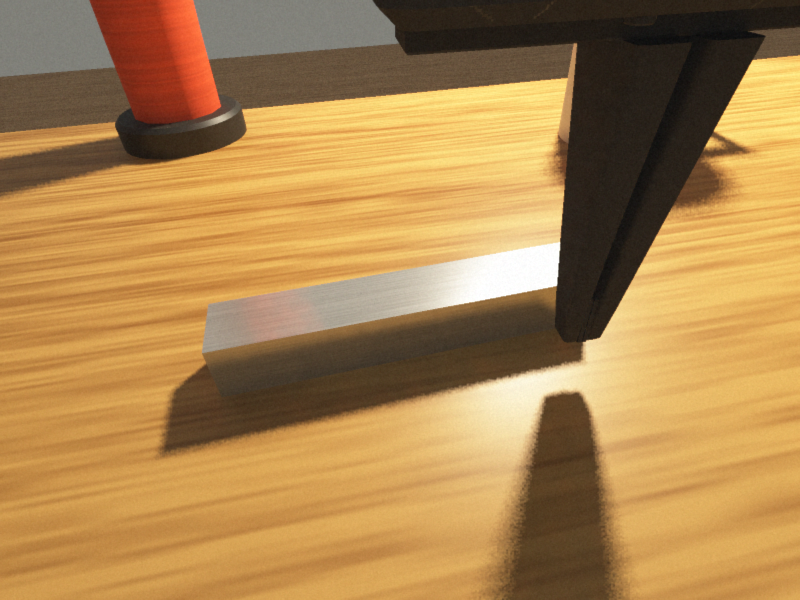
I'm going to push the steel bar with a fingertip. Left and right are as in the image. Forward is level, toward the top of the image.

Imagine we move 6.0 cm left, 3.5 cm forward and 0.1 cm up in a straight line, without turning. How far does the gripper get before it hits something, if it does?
About 1.9 cm
